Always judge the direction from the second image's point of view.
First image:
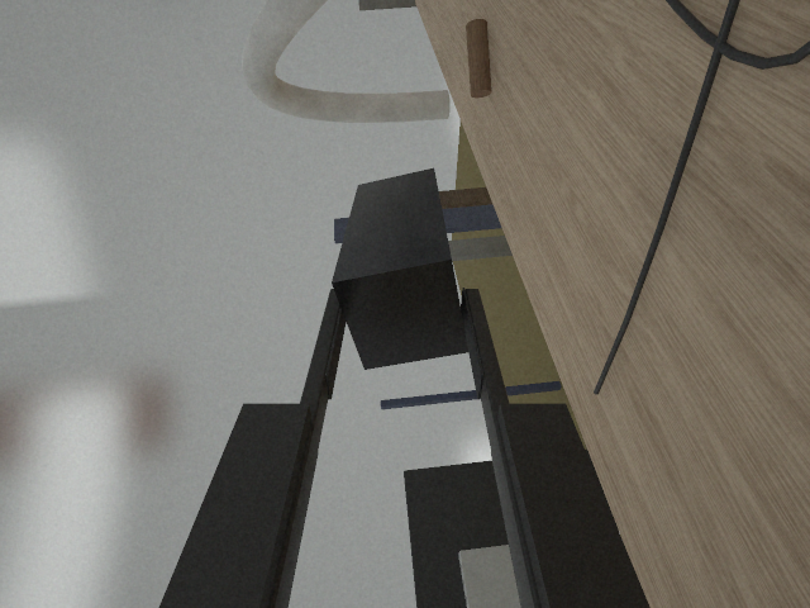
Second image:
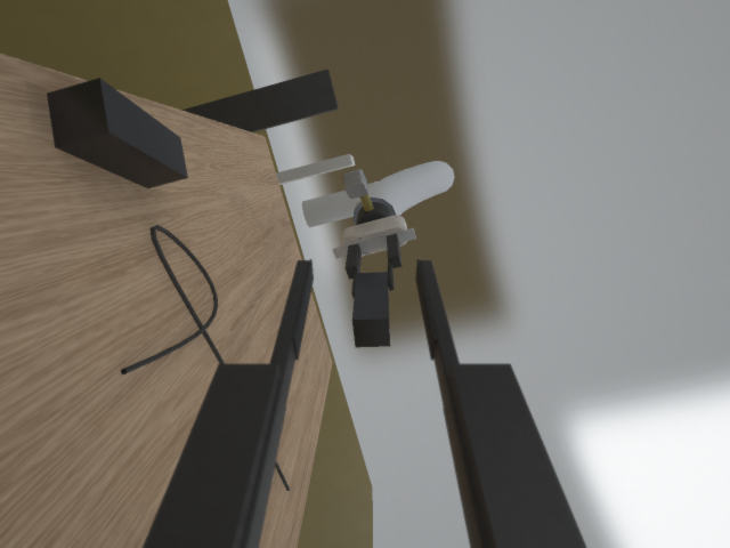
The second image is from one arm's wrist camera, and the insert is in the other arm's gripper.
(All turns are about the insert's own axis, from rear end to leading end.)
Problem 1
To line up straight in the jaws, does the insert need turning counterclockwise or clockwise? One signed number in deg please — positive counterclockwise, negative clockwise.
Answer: 12.7
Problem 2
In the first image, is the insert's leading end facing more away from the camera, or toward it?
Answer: Away
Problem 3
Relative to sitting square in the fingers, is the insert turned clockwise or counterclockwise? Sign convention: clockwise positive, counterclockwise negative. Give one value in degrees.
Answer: 12.7
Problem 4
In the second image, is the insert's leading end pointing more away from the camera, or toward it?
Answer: Toward
